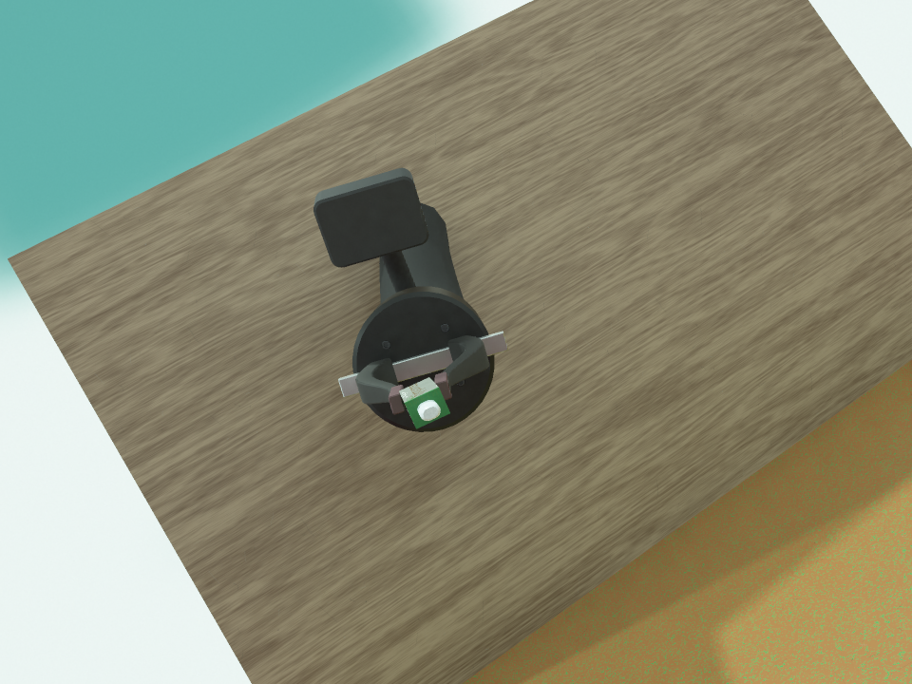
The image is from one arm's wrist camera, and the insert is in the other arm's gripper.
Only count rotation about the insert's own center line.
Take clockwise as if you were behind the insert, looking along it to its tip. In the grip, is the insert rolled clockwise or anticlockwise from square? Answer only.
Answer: Clockwise
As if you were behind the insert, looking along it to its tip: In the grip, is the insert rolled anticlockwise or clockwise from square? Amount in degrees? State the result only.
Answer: Clockwise, 8 deg
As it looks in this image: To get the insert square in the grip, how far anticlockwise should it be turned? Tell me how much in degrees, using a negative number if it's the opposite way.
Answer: -8
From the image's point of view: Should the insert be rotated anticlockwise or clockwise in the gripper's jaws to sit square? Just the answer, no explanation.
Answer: Clockwise
